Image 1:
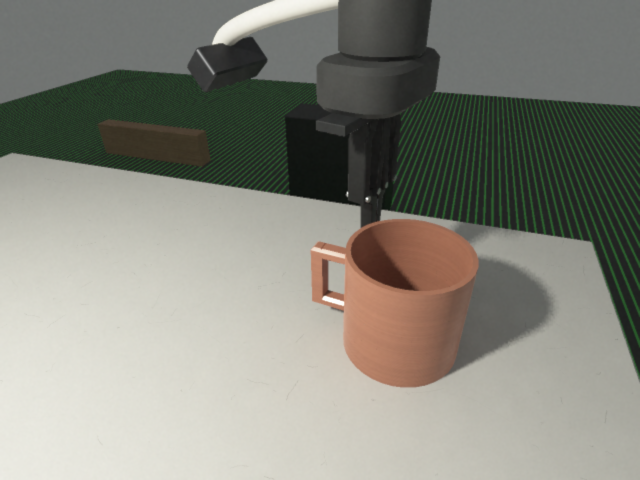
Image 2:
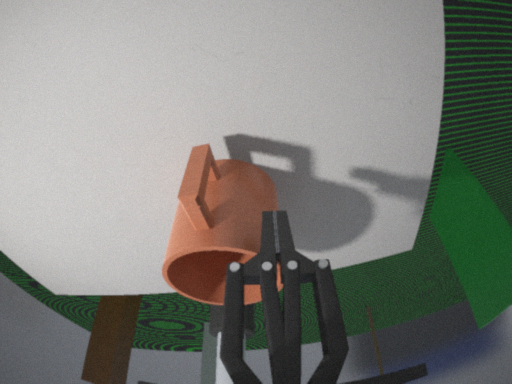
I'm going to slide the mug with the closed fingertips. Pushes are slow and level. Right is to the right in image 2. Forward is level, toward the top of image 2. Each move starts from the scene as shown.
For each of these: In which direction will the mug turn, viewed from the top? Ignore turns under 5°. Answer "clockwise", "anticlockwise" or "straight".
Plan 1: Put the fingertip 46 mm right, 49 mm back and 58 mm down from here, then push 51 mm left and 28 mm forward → anticlockwise
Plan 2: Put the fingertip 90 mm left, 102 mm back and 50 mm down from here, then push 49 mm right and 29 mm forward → anticlockwise
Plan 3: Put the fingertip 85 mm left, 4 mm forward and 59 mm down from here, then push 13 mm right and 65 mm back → anticlockwise
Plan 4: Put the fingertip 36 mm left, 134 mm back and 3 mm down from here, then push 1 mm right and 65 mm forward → straight
